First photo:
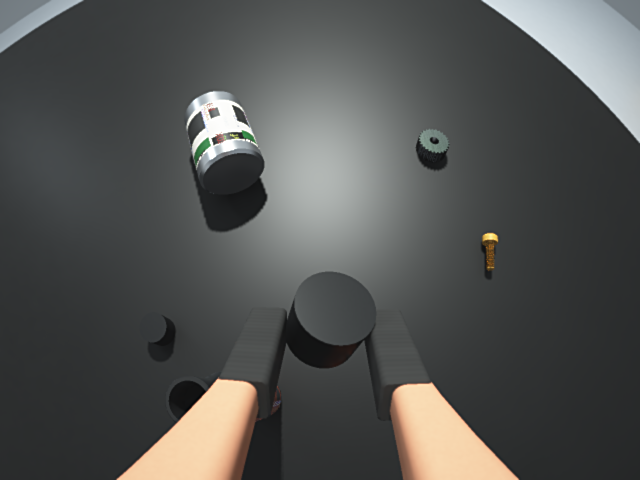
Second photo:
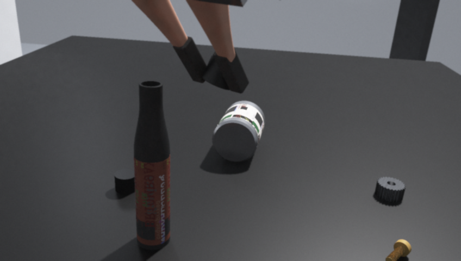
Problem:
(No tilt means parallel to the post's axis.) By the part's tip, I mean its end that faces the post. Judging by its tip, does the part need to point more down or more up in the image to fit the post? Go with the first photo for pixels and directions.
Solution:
up
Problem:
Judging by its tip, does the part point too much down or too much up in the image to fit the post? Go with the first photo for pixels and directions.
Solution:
down
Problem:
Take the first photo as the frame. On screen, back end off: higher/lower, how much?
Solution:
Higher, 16.2°
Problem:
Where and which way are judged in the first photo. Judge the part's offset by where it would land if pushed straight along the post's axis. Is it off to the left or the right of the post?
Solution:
right
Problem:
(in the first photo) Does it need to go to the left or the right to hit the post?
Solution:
left
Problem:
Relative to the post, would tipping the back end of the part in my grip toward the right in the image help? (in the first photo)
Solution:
No
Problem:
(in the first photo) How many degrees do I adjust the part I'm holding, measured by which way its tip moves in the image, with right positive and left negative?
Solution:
13.7°
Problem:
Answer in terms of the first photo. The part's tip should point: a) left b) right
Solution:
b
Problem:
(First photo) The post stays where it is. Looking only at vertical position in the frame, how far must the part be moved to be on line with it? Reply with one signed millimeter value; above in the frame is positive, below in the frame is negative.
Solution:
-19.8 mm
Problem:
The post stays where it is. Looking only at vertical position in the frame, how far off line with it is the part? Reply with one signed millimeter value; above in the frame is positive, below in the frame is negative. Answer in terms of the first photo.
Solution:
+19.8 mm
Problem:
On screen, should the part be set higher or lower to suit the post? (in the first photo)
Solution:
lower
